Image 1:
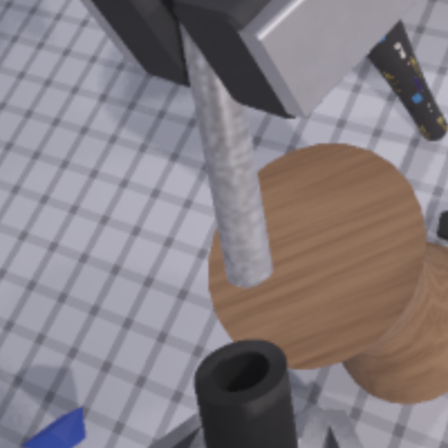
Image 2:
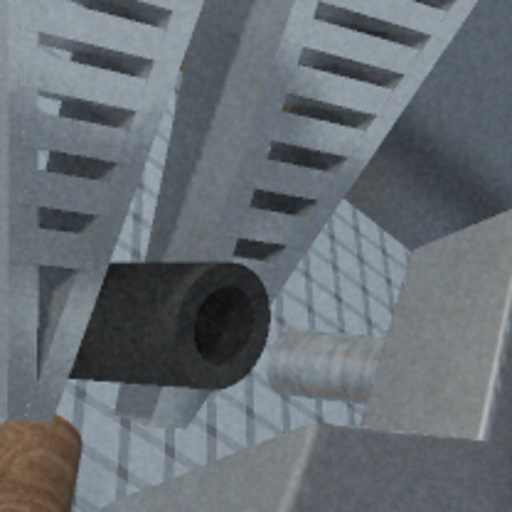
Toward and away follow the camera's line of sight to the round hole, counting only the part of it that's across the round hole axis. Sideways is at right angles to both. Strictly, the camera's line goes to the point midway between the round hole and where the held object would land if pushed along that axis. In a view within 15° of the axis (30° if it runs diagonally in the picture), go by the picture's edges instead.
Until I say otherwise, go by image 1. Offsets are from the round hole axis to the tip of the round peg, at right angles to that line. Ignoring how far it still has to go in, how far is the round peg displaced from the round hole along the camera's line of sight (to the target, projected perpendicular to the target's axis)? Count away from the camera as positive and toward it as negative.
+2.0 mm
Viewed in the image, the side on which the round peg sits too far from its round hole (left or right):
Right
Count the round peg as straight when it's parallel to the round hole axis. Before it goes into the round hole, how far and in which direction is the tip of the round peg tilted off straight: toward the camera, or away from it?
2° toward the camera
